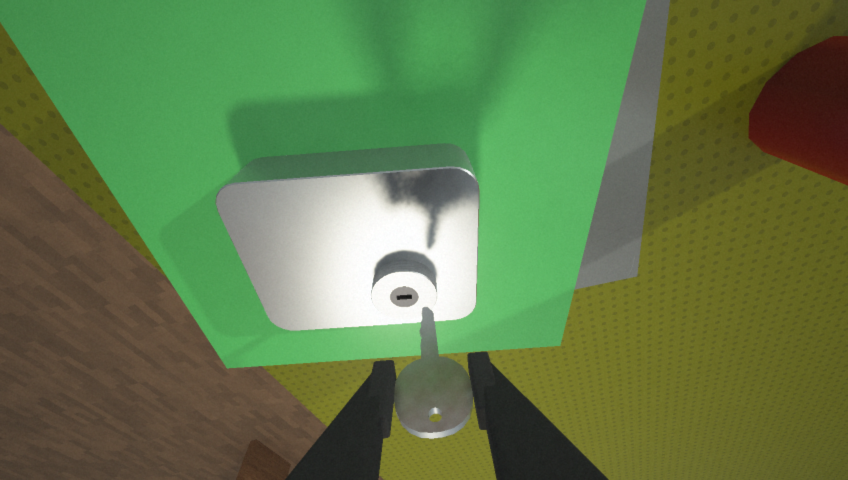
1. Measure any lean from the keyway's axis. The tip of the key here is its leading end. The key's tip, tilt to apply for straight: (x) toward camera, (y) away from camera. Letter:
y

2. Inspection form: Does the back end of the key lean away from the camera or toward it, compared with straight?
The back end leans 2° away from the camera.

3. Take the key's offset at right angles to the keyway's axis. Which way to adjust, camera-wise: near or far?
Far.

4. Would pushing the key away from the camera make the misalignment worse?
No

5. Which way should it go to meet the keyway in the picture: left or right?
Left

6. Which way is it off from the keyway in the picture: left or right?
Right

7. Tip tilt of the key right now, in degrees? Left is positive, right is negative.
+2°

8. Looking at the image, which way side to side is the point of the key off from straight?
Left

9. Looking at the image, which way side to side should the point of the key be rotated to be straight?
Right
